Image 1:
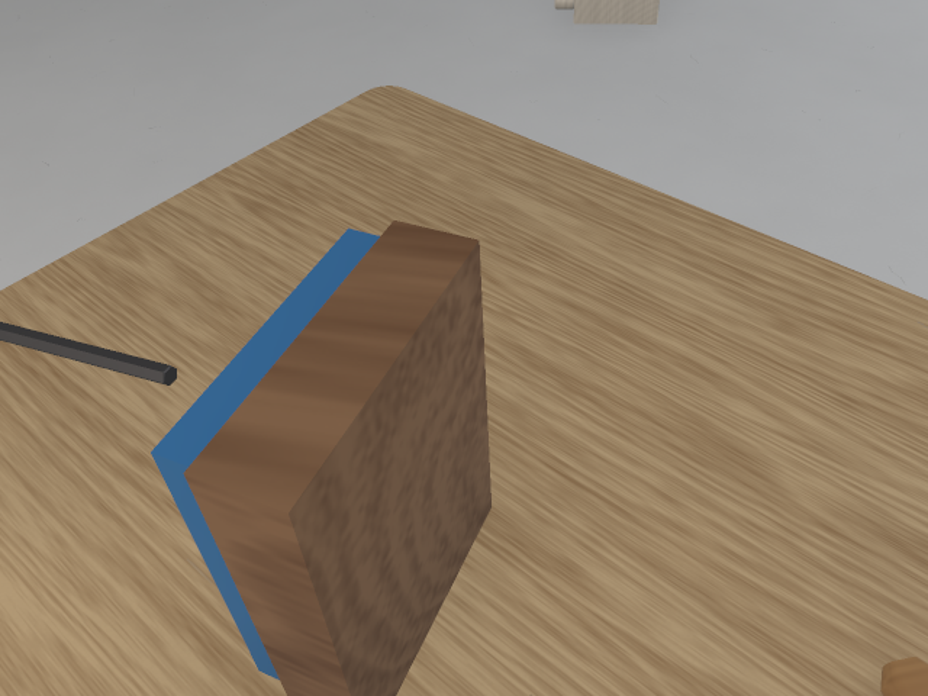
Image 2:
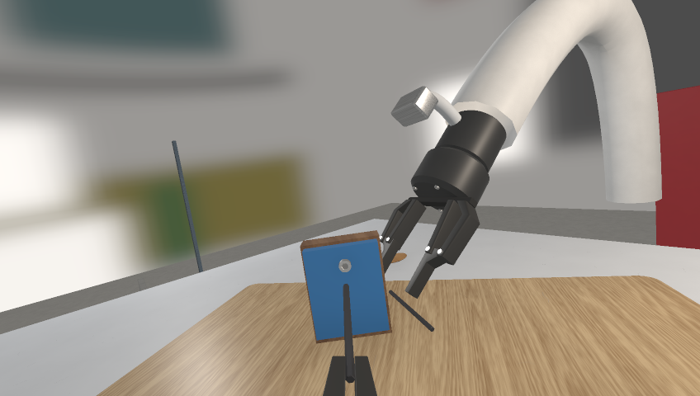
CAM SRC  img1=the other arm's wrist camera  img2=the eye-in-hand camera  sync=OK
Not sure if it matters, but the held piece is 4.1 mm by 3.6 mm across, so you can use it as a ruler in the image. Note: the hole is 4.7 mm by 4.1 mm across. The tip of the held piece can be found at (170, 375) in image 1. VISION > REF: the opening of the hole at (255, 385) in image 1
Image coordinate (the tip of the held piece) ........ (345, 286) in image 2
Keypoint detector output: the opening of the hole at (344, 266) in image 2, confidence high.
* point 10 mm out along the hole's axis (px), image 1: (209, 370)
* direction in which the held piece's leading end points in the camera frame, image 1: [0.90, 0.19, -0.38]
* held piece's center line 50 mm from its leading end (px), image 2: (348, 333)
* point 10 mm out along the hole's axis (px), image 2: (345, 271)
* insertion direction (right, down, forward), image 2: [-0.02, -0.12, 0.99]
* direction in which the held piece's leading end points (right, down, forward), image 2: [-0.04, -0.20, 0.98]
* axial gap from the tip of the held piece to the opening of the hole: 21.2 mm
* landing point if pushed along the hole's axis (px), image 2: (345, 274)
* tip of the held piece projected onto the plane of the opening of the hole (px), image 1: (263, 407)
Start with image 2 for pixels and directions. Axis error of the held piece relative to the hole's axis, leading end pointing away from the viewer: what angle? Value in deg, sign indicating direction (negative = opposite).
-5
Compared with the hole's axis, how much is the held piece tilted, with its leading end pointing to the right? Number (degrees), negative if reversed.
-1
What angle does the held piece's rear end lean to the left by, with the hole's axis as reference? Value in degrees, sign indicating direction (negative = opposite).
-1
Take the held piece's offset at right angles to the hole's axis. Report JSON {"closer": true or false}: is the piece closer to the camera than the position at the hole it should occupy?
{"closer": false}
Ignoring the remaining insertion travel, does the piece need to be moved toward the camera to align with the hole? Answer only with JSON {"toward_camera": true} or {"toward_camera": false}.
{"toward_camera": true}
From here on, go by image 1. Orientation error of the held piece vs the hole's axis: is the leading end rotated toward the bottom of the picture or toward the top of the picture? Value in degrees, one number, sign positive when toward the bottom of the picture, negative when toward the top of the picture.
-3
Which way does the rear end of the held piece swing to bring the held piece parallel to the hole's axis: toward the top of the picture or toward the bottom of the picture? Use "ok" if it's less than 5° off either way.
ok
